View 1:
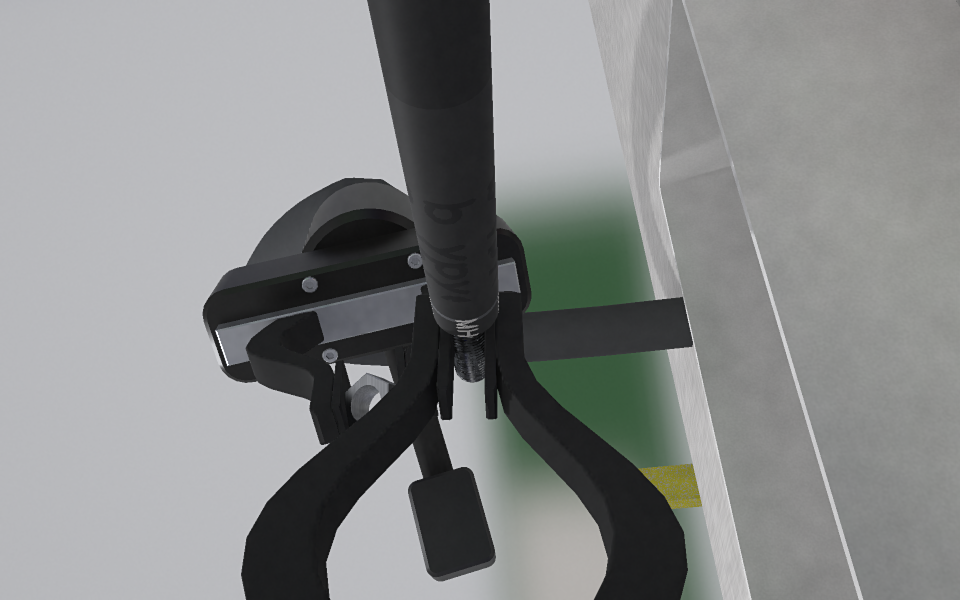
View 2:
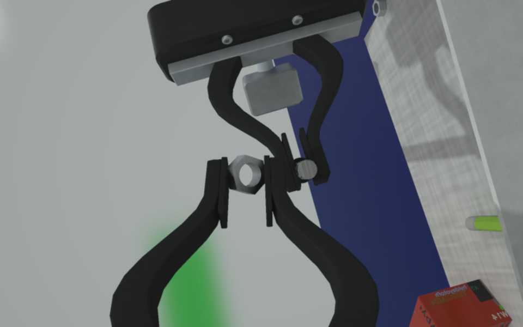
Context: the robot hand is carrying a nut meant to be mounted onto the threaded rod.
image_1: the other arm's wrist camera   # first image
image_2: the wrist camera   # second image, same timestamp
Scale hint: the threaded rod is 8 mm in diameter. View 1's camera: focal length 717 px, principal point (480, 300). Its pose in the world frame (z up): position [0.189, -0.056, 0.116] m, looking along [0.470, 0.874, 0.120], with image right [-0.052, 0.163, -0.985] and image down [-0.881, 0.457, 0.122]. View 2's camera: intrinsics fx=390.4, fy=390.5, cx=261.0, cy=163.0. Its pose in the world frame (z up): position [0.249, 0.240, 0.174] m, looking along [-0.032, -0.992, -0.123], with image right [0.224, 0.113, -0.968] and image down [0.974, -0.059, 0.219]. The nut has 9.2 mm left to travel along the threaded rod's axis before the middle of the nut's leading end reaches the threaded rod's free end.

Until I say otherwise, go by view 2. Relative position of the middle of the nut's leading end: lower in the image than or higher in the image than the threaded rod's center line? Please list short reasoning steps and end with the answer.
Leading end at (242, 174), threaded rod at (307, 169)
Gap along the axis ≈ 9.2 mm
Pushed straight on, it lands at (243, 174)
Its miss has a component of 5.5 px down in the image
Scale that way ≈ 2.52 px/mm
Offset = 5.5 / 2.52 = 2.2 mm
So: lower

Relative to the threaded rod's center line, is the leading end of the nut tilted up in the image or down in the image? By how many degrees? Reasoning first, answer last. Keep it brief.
Leading end at (242, 174)
10 mm back along its center line: (254, 174)
If it were straight, that would be at (240, 174)
The difference has a component of 0.1 px up in the image
At about 2.87 px/mm, that's 0.1 / 2.87 = 0.0 mm
Its rear end leans asin(0.0 / 10) = 0° that way
So: 0 deg

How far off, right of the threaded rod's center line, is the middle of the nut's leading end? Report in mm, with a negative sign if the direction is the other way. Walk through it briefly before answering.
Leading end at (242, 174), threaded rod at (307, 169)
Gap along the axis ≈ 9.2 mm
Pushed straight on, it lands at (243, 174)
Its miss has a component of 64.0 px left
Scale that way ≈ 2.52 px/mm
Offset = 64.0 / 2.52 = 25.4 mm
So: -25.4

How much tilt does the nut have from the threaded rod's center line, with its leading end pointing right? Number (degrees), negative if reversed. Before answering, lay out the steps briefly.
Leading end at (242, 174)
10 mm back along its center line: (254, 174)
If it were straight, that would be at (240, 174)
The difference has a component of 13.6 px right
At about 2.86 px/mm, that's 13.6 / 2.86 = 4.8 mm
Its rear end leans asin(4.8 / 10) = 29° that way, so its leading end points left
So: -29
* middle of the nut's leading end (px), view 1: (365, 403)
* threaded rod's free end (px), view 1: (472, 366)
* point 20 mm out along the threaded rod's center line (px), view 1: (476, 398)
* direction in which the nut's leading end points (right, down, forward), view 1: [-0.49, -0.29, -0.82]
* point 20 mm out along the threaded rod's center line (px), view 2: (313, 168)
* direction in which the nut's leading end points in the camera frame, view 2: [-0.47, 0.03, 0.88]
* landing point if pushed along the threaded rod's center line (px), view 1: (358, 389)
